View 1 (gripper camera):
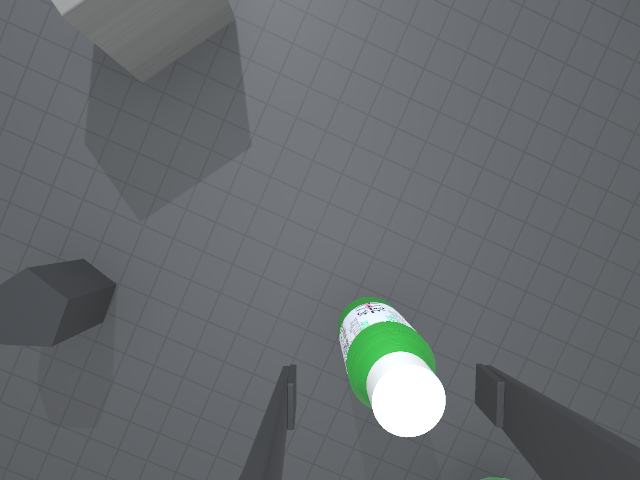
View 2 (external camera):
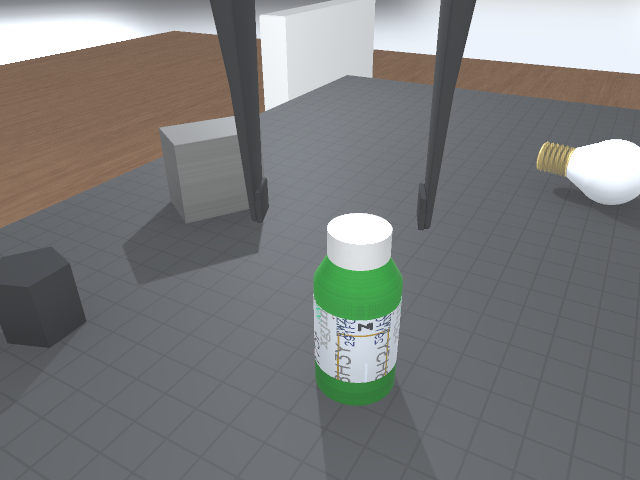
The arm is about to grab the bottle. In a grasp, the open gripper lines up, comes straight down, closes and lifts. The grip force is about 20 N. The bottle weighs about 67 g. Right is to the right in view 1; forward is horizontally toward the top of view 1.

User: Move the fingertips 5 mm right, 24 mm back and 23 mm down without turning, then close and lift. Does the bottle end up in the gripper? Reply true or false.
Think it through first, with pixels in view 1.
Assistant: Open fingertips: (311, 411) and (460, 410)
Their height above the table: 63 mm
Way in: clear.
The fingers overlap it by 23 mm from their tips.
They meet a corner or a slope.
That's too steep for friction to hold.
Answer: false

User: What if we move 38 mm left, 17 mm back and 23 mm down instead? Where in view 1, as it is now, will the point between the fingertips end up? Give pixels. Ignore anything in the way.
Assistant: (289, 396)

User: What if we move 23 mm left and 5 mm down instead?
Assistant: (323, 378)

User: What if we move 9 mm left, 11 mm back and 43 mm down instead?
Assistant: (349, 362)

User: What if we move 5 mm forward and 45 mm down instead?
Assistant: (366, 331)
